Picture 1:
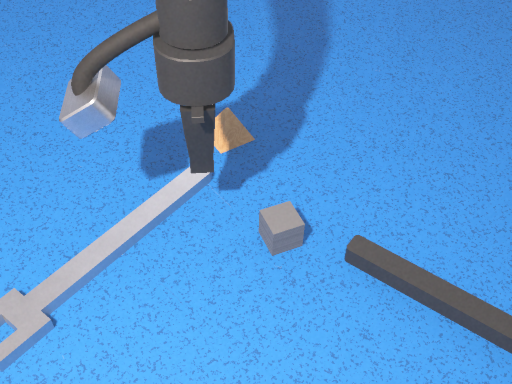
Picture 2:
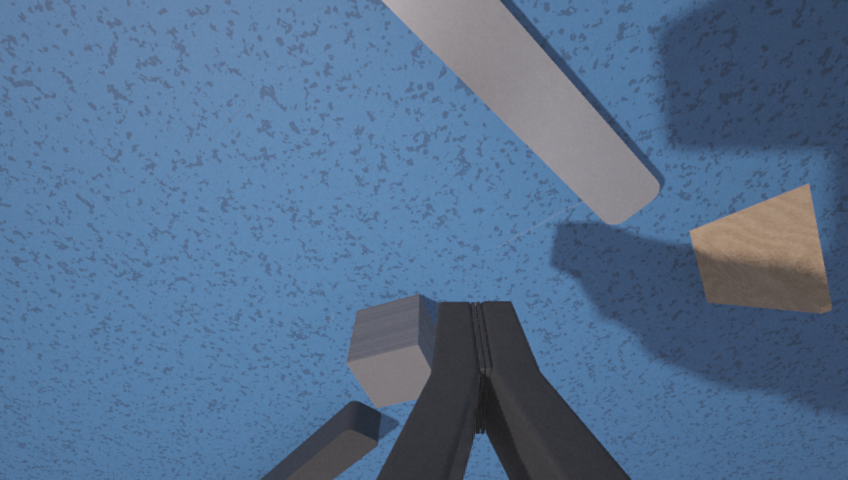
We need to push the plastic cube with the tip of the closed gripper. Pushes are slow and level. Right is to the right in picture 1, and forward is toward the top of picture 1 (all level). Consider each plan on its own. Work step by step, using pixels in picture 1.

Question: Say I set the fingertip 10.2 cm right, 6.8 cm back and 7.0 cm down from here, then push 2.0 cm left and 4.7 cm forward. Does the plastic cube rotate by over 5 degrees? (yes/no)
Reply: Center of mass: (281, 228)
Path: (316, 277) to (291, 235)
Looking along the push, its line passes 0.9 cm right of the center of mass.
Pushing on the right turns it counterclockwise.
Answer: yes

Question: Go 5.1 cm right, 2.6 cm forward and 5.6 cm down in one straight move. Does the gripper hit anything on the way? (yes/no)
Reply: Path of the gripper's tip: (202, 166) to (258, 189)
Height above the table: 7.6 cm to 2.0 cm
Nothing is in the way.
Answer: no

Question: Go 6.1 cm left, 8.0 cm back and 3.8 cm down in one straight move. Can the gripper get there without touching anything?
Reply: Path of the gripper's tip: (202, 166) to (125, 264)
Height above the table: 7.6 cm to 3.8 cm
Nothing is in the way.
Answer: Yes

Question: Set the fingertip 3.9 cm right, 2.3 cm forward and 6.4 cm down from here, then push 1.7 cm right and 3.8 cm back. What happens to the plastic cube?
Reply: Center of mass: (281, 228)
Path: (246, 196) to (263, 226)
Looking along the push, its line passes 1.3 cm right of the center of mass.
Pushing on the right turns it counterclockwise.
Answer: It slides, and turns counterclockwise by about 30° (seen from above).

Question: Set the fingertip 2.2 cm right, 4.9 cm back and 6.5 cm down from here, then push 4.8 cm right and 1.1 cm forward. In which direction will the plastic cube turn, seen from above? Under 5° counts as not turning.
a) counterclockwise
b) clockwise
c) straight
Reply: Center of mass: (281, 228)
Path: (226, 255) to (279, 246)
Looking along the push, its line passes 1.7 cm right of the center of mass.
Pushing on the right turns it counterclockwise.
Answer: a
